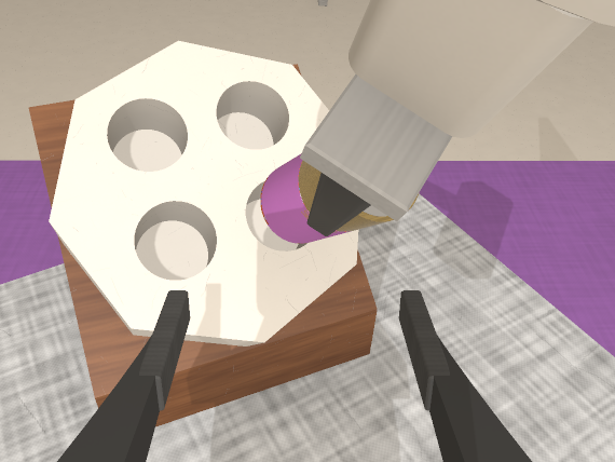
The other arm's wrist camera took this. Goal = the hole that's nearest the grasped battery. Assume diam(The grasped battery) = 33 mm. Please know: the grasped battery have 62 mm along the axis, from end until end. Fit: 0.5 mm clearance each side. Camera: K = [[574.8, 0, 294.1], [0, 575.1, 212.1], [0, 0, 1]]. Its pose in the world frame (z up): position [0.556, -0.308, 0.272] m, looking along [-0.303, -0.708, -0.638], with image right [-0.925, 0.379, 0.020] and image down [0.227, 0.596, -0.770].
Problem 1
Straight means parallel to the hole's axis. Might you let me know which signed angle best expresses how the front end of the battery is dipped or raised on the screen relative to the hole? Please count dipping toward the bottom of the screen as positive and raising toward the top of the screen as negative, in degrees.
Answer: -4.7°
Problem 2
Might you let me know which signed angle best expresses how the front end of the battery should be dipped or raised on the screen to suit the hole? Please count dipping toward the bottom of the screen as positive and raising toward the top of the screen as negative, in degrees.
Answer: +4.7°
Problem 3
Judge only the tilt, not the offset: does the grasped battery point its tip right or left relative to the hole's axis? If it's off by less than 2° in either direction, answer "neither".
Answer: left
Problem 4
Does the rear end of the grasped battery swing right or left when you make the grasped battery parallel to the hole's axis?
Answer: left
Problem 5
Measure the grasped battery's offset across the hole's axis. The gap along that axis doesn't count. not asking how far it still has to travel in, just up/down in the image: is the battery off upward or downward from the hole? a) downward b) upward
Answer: a
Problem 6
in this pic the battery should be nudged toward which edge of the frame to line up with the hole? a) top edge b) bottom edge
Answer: a
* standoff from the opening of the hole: 23.6 mm
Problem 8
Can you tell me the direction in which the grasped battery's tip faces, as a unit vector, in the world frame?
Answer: [0.13, -0.70, -0.71]
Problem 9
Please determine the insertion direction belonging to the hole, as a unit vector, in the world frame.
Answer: [0.00, -0.60, -0.80]
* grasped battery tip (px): (298, 203)
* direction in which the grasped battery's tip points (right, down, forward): [-0.40, 0.16, 0.90]
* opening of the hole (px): (283, 213)
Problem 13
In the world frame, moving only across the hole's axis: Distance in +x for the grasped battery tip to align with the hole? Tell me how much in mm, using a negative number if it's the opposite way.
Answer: 0.1
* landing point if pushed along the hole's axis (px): (284, 217)
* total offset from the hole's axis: 1.9 mm
